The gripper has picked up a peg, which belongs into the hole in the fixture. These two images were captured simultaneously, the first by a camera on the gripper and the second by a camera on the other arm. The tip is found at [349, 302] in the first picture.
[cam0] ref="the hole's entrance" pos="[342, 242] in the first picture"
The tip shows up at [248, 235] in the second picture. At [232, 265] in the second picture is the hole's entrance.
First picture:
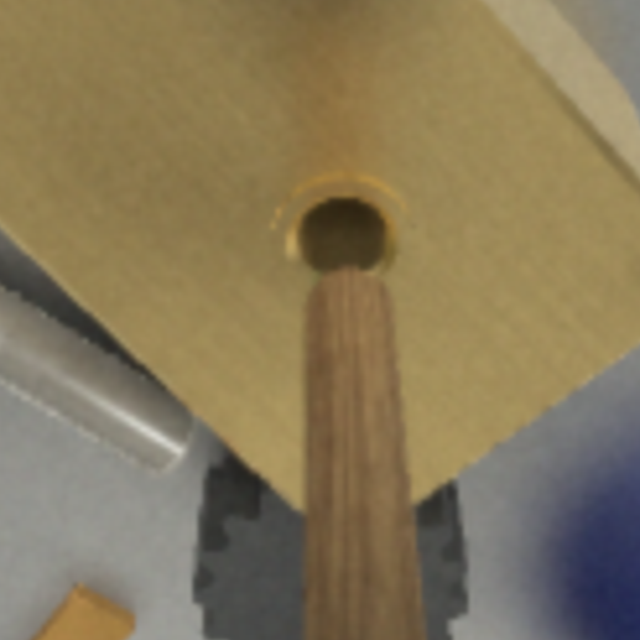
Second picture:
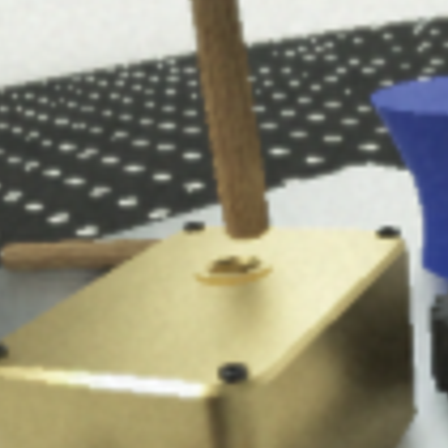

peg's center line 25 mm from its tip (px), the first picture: [355, 423]
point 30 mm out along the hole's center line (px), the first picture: [350, 389]
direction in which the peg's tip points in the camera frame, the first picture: [-0.01, -0.31, 0.95]
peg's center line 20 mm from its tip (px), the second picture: [235, 144]
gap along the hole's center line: 5.5 mm
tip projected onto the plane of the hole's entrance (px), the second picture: [251, 260]
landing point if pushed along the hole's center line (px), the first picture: [347, 278]

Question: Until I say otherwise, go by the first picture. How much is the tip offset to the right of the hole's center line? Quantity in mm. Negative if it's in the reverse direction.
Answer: 0.3

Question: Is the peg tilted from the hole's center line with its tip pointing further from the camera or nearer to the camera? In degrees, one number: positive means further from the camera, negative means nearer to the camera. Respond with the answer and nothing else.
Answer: 2

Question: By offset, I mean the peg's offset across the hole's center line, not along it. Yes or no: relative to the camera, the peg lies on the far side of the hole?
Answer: Yes

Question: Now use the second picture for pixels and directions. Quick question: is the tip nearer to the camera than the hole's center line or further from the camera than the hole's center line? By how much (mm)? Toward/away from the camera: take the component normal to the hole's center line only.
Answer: 2.3 mm further
